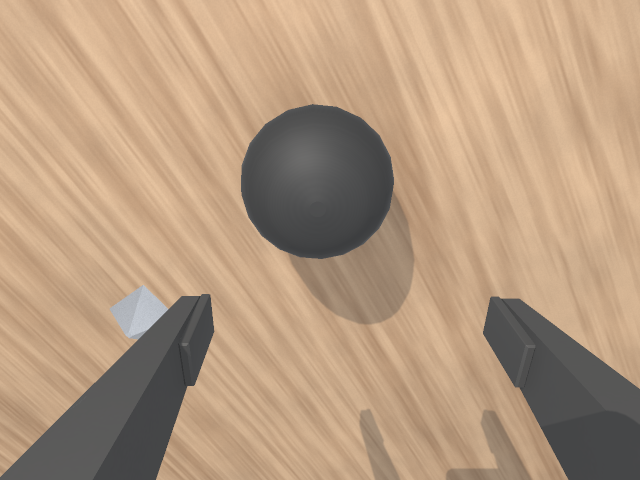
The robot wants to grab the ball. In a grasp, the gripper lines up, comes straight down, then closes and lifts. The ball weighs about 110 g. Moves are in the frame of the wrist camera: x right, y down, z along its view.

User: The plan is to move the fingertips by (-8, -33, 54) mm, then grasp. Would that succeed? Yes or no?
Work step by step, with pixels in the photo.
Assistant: Open fingertips: (228, 205) and (413, 208)
Their height above the table: 64 mm
Way in: clear.
The fingers overlap it by 6 mm from their tips.
They meet a corner or a slope.
That's too steep for friction to hold.
Answer: No

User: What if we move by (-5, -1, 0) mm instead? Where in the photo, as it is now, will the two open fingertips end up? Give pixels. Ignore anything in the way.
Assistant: (193, 307) and (466, 309)

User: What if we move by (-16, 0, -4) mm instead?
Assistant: (149, 315) and (432, 317)

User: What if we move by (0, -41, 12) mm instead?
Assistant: (223, 167) and (469, 171)

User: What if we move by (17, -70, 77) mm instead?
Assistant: (294, 128) and (455, 131)

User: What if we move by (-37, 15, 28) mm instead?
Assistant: (124, 342) and (345, 344)

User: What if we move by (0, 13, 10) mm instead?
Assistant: (221, 349) and (471, 350)

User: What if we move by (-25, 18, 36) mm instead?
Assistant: (168, 345) and (376, 346)

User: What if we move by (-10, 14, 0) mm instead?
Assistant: (177, 365) and (450, 366)
